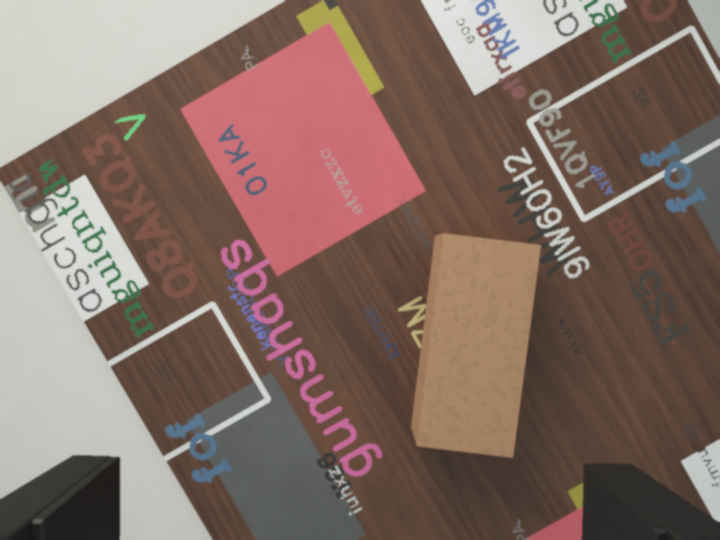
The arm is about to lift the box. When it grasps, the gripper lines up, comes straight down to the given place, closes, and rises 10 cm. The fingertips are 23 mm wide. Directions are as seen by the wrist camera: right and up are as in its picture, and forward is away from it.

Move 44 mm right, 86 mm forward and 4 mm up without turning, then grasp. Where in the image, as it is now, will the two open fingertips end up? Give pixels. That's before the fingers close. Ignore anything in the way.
[336, 392] and [592, 396]

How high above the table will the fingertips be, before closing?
8 mm

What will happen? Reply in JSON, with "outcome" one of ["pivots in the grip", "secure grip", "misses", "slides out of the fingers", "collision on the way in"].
{"outcome": "secure grip"}
